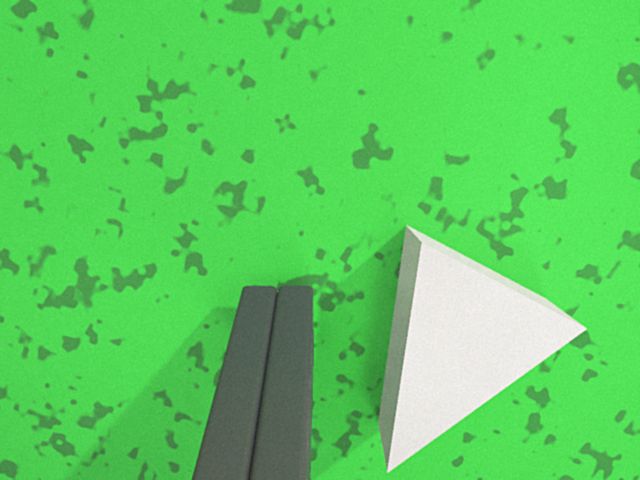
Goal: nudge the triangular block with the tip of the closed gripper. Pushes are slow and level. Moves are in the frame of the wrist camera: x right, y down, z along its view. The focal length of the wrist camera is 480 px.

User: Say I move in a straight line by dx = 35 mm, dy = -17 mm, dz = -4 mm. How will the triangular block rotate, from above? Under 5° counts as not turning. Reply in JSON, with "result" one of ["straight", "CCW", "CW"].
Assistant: {"result": "CW"}

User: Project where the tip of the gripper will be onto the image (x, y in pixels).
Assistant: (442, 248)
